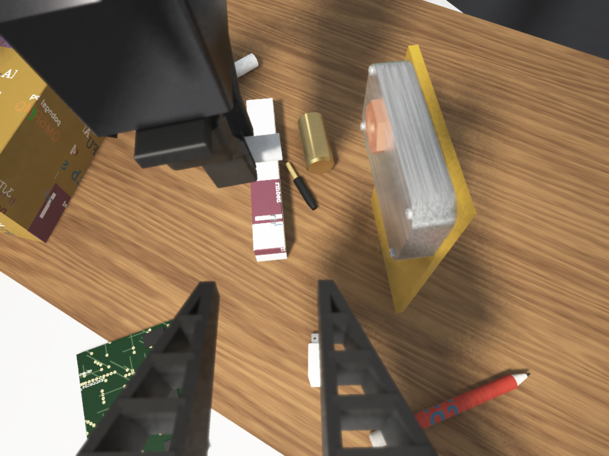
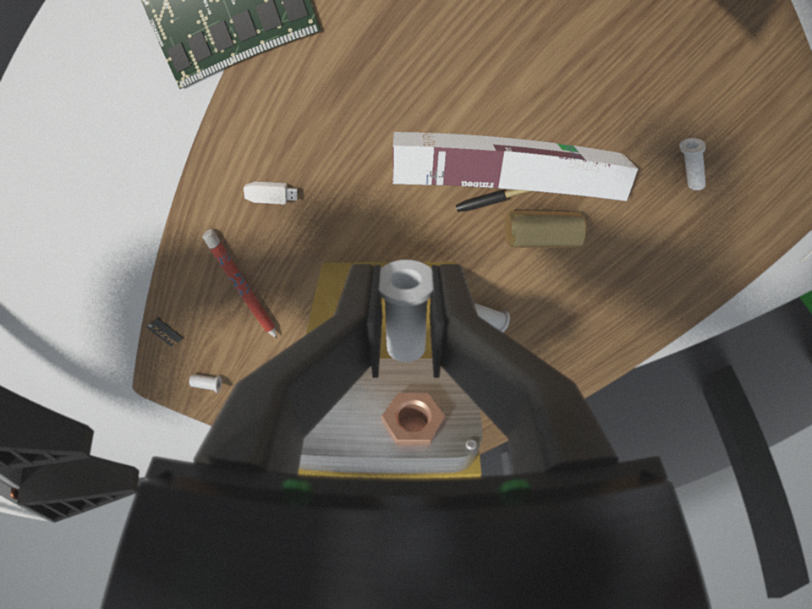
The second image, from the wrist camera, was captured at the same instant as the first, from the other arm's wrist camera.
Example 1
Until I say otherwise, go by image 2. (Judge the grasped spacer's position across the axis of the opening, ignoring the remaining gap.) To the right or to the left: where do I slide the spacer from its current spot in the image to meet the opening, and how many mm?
To the right, 3 mm
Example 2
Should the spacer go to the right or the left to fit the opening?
It should go to the right.
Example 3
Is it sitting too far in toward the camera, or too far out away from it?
Too far out away from it
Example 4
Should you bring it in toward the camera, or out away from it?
In toward the camera
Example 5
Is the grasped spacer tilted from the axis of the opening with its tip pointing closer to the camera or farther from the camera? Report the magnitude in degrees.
0 degrees
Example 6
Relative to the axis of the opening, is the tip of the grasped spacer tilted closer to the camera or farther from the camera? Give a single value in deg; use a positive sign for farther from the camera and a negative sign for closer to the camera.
0
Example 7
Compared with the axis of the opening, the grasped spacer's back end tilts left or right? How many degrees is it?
0 degrees
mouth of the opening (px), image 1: (370, 128)
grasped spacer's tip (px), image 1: (280, 146)
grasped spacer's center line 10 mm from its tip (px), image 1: (260, 148)
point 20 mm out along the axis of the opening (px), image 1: (329, 132)
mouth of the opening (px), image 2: (413, 415)
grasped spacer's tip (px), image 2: (406, 347)
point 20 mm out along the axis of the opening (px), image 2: (414, 390)
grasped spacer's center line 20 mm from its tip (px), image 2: (406, 305)
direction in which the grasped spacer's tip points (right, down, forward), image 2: [0.00, 0.71, 0.71]
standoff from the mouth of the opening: 44 mm
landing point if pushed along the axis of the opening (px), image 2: (406, 411)
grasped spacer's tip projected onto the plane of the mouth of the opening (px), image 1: (371, 136)
